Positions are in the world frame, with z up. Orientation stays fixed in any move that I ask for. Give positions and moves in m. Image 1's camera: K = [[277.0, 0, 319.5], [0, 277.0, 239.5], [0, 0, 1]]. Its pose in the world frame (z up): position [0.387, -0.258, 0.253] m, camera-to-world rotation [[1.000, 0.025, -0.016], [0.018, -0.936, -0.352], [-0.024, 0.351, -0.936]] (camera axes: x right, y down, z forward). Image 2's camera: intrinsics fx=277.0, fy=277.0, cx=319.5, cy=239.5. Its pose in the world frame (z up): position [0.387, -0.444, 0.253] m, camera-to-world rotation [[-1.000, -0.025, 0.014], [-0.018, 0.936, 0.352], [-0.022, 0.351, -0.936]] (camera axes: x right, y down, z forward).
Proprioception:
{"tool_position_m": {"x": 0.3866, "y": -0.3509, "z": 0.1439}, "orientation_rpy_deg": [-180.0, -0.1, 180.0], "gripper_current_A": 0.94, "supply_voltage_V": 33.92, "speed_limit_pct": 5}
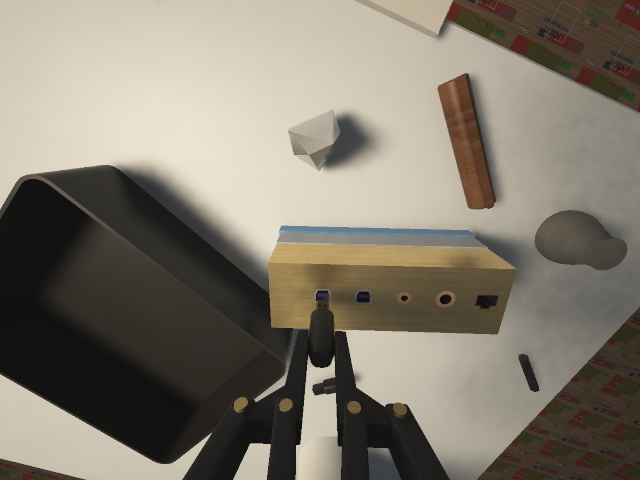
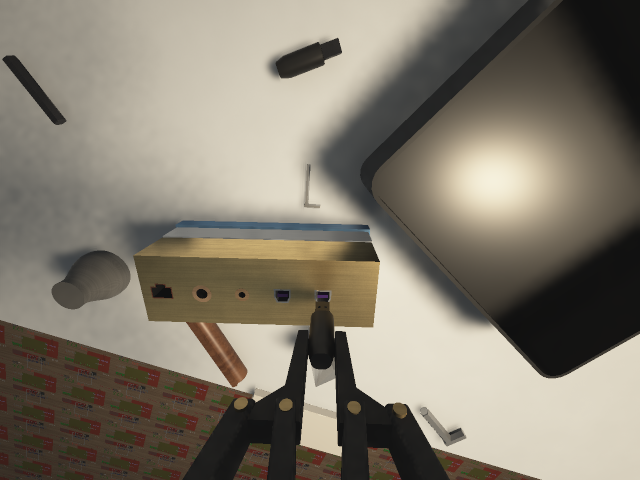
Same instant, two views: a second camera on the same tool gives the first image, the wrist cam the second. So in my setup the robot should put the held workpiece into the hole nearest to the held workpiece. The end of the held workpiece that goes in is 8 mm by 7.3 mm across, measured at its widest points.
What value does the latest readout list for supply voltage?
33.92 V

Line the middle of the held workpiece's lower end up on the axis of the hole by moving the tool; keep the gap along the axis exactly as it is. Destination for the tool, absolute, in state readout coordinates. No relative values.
{"x": 0.3866, "y": -0.3509, "z": 0.1439}
